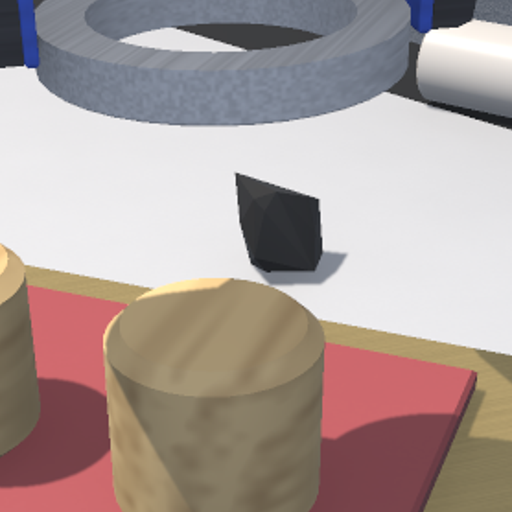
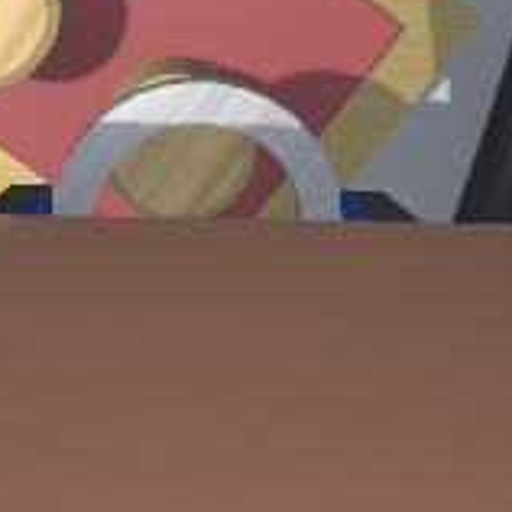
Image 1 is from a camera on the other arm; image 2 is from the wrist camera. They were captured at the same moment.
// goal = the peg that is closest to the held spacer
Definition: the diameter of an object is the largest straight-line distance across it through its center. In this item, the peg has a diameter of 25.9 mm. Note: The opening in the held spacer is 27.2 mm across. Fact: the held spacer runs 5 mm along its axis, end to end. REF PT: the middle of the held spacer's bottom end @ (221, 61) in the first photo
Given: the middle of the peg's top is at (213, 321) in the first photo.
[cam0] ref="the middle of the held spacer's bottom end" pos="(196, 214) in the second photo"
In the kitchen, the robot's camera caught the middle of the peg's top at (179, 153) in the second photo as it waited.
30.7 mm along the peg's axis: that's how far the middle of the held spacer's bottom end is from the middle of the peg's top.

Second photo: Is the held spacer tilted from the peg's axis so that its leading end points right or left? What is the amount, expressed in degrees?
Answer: 0 degrees

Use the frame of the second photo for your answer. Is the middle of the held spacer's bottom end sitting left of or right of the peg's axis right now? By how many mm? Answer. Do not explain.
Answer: 1.2 mm right

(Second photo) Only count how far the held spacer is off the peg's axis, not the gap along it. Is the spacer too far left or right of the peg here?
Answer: right
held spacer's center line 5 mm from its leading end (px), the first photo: (220, 11)
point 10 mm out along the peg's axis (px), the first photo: (212, 243)
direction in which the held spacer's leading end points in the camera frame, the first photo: [0.02, 0.84, 0.54]
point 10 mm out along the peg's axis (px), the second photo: (181, 169)
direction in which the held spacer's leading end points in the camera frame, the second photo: [-0.02, -0.32, 0.95]
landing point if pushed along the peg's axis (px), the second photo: (186, 156)
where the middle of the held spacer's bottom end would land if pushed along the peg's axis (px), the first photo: (225, 322)

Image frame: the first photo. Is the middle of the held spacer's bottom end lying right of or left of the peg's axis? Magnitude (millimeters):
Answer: 1.3 mm right
